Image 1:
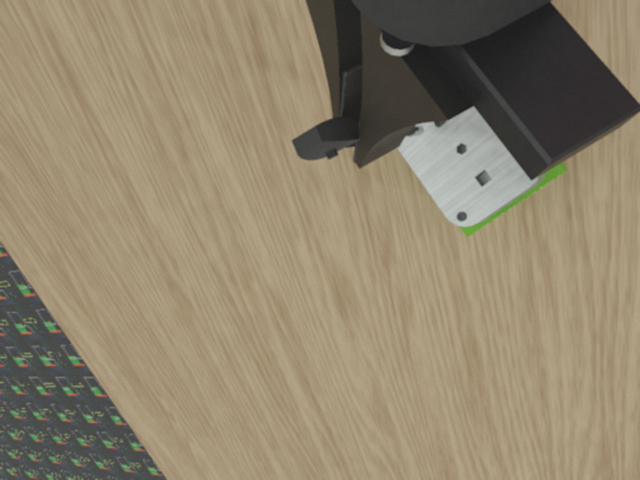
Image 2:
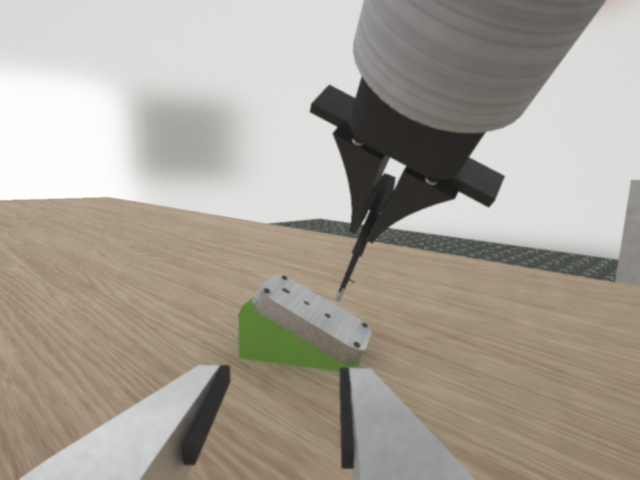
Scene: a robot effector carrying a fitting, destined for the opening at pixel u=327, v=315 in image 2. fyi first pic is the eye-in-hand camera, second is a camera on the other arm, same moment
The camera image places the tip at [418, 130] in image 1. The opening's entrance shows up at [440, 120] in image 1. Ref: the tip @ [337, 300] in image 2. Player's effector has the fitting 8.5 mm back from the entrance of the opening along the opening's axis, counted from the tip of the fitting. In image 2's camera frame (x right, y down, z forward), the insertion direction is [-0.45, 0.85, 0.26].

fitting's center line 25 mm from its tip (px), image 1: [392, 133]
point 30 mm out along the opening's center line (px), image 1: [408, 114]
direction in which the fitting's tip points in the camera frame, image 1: [0.53, -0.25, 0.81]
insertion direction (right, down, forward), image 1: [0.58, -0.16, 0.80]
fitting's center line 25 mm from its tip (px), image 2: [353, 262]
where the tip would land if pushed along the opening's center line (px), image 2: [330, 312]
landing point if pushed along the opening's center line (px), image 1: [426, 132]

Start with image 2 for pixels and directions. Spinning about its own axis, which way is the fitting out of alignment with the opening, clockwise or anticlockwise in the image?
It's out clockwise.

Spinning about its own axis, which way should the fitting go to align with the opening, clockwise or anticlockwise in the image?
It should go anticlockwise.

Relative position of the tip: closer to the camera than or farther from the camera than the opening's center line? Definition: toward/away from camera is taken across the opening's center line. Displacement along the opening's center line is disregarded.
farther

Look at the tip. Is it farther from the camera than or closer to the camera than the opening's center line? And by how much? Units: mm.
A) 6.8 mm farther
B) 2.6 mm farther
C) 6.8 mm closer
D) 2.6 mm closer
A

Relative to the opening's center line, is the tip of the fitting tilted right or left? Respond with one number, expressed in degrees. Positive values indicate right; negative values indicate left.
+6

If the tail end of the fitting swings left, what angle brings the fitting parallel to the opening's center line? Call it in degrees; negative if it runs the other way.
-6

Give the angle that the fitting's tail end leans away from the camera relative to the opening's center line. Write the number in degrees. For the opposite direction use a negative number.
+1

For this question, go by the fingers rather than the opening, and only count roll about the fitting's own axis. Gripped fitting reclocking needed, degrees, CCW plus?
+15°

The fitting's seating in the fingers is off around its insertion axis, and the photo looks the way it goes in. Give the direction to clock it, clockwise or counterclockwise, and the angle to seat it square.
counterclockwise, 15°

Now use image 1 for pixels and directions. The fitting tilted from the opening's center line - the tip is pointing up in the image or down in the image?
up

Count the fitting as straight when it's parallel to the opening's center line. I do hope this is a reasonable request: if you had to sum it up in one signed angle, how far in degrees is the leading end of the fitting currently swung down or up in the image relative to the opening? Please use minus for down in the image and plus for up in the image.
+4°
